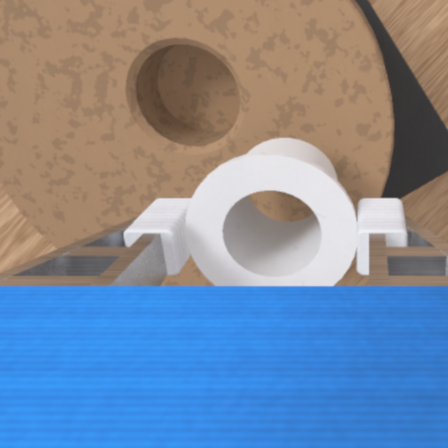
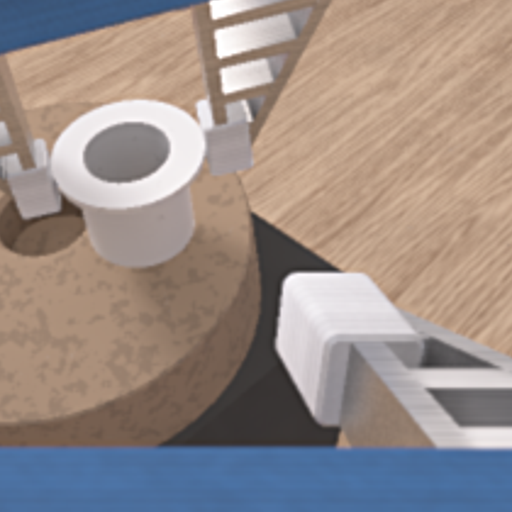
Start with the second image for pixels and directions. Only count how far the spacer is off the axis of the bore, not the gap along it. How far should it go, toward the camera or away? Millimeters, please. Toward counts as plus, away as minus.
-24.3 mm
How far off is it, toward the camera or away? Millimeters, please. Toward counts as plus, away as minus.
+24.3 mm
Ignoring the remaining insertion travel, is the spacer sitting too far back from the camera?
No.
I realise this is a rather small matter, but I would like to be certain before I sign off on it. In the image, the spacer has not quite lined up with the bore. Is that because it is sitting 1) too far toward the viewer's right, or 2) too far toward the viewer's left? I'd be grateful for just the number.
1
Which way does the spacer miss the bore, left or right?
right
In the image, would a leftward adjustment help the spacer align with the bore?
Yes
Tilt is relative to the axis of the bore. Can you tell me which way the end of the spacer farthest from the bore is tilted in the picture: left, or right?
Right
